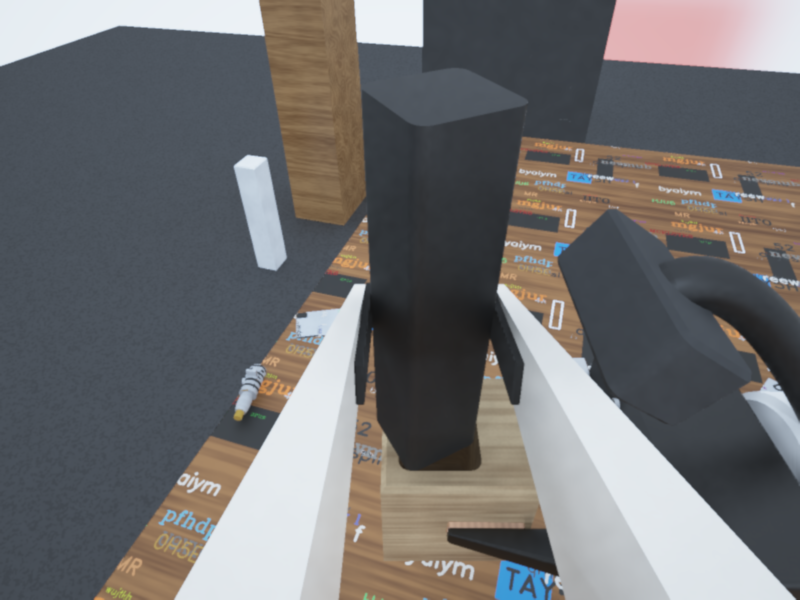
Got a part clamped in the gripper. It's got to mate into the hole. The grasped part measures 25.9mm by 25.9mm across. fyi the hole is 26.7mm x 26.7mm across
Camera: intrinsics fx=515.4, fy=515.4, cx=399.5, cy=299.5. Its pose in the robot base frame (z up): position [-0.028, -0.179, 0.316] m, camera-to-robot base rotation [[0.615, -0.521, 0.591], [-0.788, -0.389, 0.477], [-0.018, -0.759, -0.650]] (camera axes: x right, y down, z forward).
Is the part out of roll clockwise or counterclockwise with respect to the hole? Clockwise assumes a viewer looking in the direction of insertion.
Counterclockwise
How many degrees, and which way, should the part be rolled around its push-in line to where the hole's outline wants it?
28.1° clockwise.
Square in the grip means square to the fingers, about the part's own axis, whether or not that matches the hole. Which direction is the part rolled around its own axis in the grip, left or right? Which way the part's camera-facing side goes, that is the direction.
Right
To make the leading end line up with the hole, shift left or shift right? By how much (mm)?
Right, 4.8 mm
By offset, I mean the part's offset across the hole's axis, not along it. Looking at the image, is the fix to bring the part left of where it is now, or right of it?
The fix is to bring it right.
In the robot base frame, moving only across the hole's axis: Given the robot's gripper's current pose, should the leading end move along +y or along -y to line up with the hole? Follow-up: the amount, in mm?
-y, 5.2 mm
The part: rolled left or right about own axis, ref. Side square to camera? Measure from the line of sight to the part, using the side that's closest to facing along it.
Right
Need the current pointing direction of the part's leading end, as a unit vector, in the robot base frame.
[-0.01, 0.02, -1.00]
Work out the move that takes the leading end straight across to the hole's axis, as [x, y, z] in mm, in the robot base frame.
[0.7, -5.2, -0.1]
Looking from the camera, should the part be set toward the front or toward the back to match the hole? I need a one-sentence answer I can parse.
It should be set toward the front.
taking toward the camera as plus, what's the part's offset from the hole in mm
-2.2 mm
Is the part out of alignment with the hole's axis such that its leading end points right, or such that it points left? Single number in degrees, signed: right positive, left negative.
0.0
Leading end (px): (424, 427)
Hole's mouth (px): (438, 434)
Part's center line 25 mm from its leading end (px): (426, 379)
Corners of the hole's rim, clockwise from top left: (398, 402), (473, 402), (483, 470), (398, 470)
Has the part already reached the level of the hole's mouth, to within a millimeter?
Yes
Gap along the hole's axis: 0.1 mm
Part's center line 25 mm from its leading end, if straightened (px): (426, 379)
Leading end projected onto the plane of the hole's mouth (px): (424, 428)
